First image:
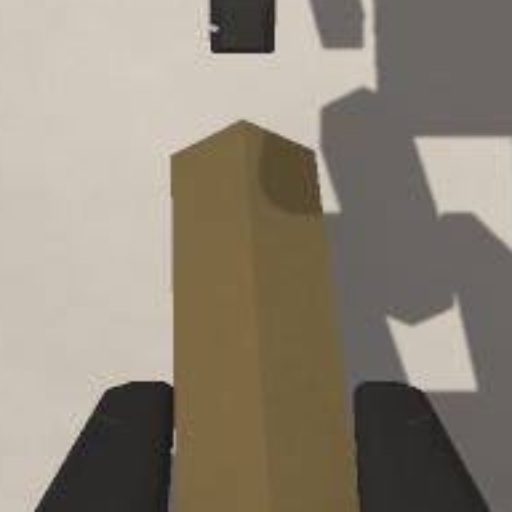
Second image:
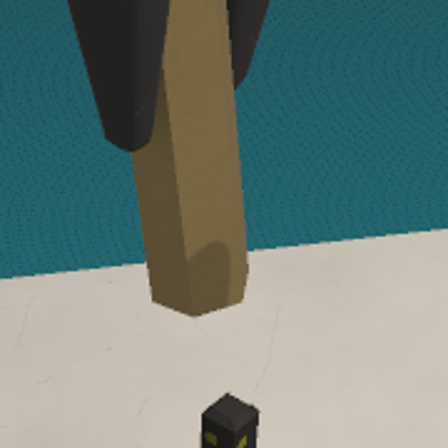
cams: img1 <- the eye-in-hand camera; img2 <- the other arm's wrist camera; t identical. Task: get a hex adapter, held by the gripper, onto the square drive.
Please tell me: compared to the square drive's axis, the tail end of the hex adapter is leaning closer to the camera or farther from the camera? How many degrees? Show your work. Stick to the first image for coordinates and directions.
If it were straight, the hex adapter would be seen about 30° from end-on
It's seen about 38° from end-on
Its tail end leans 38 - 30 = 8° farther from the camera, so its leading end points closer to the camera
So: 8 degrees farther
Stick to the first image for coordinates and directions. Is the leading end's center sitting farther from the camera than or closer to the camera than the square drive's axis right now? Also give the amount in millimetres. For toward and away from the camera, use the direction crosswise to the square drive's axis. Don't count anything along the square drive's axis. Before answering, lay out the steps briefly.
The first image: leading end at (243, 184), square drive at (242, 28)
The second image: leading end at (201, 288), square drive at (231, 406)
Let g be the gap along the axis, d the offset away from the first image's camera, and s the offset to the right in the first image
s ≈ 0.7 mm
In the first image it looks 13.7 mm out along the axis: 0.43 g + 0.91 d = 13.7
In the second image it looks 16.2 mm out along the axis: 0.75 g + 0.4 d - 0.53 s = 16.2
Solving: g = 18.8 mm, d = 6.2 mm
So: 6.2 mm farther
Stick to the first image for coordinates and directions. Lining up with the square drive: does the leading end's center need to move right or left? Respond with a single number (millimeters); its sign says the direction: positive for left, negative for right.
0.7
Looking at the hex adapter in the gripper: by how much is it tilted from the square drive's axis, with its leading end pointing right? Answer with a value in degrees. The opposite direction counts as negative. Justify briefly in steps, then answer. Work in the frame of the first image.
Leading end at (243, 184)
30 mm back along its center line: (259, 425)
If it were straight, that would be at (236, 388)
The difference has a component of 25.4 px right
At about 13.37 px/mm, that's 25.4 / 13.37 = 1.9 mm
Its tail end leans asin(1.9 / 30) = 4° that way, so its leading end points left
So: -4
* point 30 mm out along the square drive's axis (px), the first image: (235, 186)
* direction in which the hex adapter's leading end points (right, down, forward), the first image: [-0.06, -0.63, 0.77]
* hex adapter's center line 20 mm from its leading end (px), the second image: (186, 161)
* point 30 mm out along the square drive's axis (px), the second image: (244, 236)
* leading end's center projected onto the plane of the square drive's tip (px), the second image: (195, 389)
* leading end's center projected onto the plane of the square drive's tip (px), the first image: (246, 88)
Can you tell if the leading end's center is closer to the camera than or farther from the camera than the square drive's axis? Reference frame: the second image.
farther
